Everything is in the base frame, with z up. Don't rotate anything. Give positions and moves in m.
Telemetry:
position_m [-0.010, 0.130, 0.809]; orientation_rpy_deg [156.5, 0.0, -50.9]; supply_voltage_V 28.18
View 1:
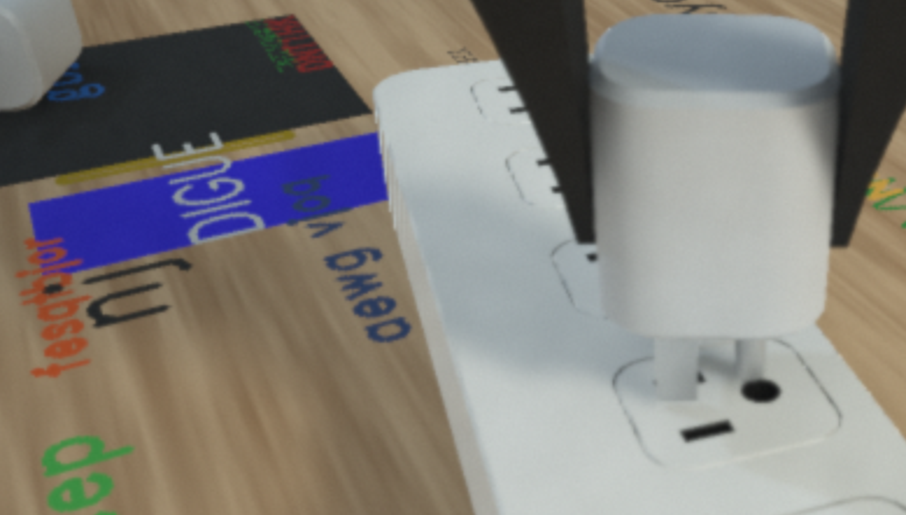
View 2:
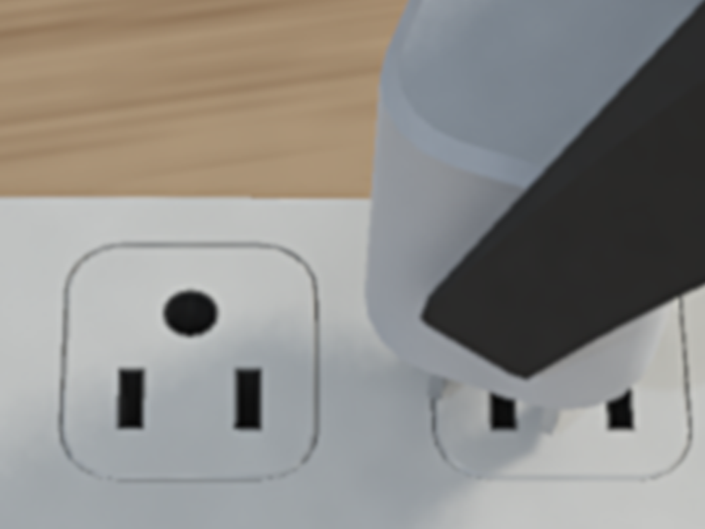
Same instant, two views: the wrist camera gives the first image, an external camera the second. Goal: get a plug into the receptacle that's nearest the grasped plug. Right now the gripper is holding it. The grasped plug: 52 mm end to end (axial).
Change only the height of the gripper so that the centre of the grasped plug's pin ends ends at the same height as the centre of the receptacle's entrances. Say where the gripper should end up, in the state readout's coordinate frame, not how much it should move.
[-0.010, 0.130, 0.808]
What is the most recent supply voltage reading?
28.18 V
